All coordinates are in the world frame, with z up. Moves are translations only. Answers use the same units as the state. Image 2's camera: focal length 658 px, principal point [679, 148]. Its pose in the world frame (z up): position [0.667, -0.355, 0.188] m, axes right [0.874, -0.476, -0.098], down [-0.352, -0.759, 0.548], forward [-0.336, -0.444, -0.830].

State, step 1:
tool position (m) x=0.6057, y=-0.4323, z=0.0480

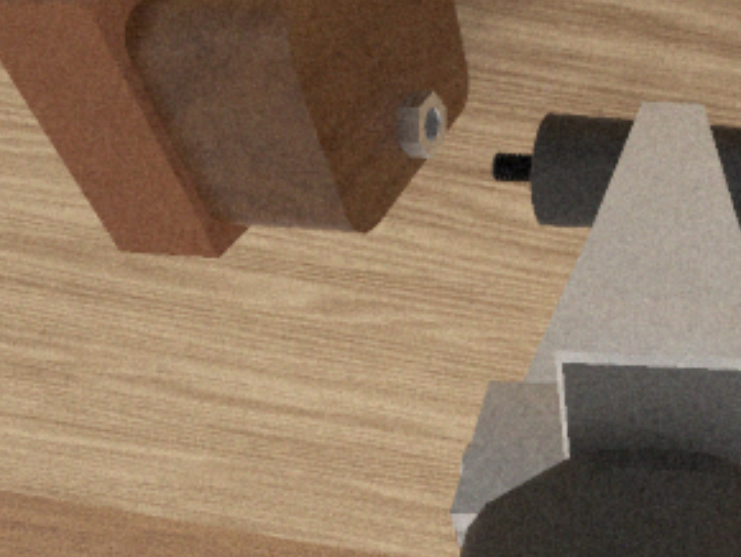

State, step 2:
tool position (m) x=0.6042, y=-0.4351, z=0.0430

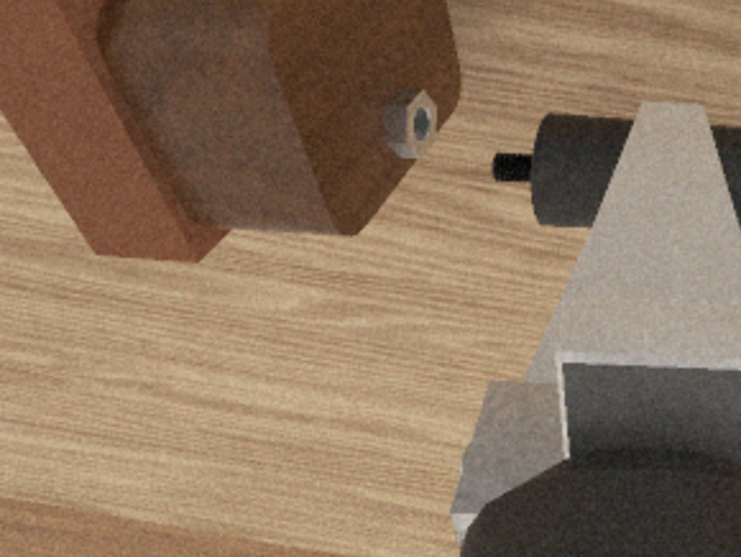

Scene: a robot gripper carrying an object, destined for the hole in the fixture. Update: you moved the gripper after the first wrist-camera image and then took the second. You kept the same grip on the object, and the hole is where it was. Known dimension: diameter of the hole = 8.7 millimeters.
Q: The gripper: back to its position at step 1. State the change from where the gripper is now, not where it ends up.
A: x=0.0015, y=0.0028, z=0.0050
